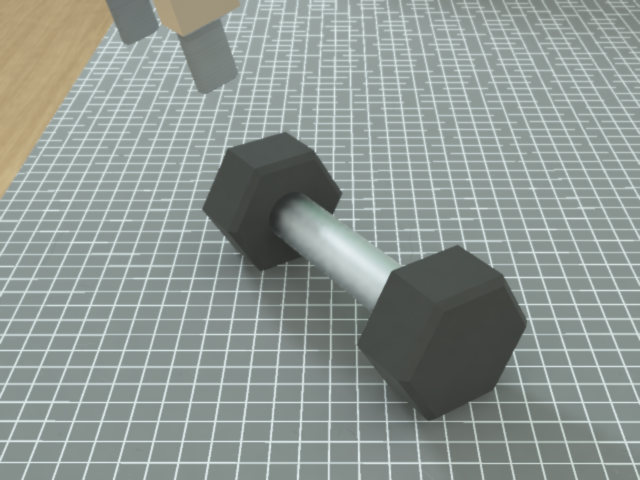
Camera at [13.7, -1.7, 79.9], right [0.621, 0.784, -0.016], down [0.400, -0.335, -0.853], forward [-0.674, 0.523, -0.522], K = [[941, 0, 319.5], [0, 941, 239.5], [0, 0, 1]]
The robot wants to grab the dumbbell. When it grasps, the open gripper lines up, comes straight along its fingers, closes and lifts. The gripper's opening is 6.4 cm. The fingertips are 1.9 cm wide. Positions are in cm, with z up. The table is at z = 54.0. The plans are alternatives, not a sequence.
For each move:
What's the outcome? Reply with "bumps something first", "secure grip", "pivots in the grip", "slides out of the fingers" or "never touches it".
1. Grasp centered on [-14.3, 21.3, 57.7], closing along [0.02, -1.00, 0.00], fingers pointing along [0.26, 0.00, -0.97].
slides out of the fingers
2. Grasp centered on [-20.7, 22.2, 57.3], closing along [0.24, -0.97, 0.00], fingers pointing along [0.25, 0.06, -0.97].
bumps something first
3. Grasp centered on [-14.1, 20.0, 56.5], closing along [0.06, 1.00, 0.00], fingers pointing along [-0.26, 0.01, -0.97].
secure grip
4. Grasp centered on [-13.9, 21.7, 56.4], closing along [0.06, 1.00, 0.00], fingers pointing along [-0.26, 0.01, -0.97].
secure grip
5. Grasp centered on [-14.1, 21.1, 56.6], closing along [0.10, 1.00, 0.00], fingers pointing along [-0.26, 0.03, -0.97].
secure grip
